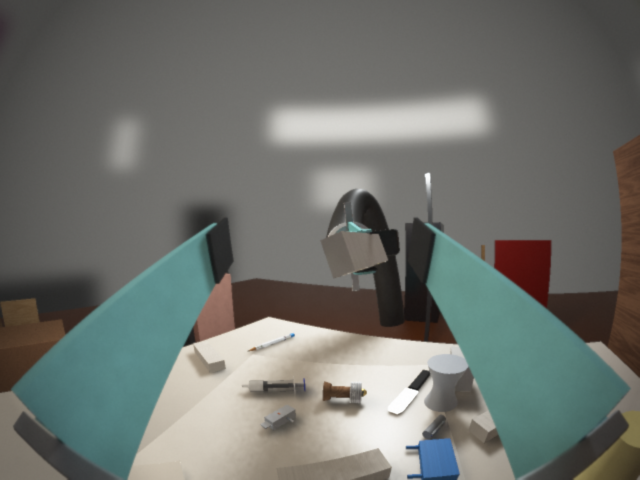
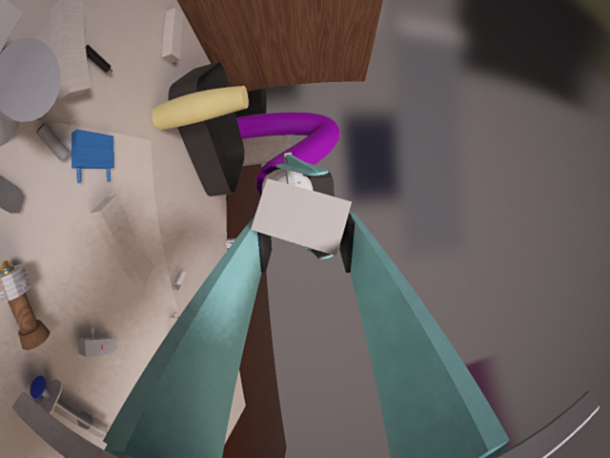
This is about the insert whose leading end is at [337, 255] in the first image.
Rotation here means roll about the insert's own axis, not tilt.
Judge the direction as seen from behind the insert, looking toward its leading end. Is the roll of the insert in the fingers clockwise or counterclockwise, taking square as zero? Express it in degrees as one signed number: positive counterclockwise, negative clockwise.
-17
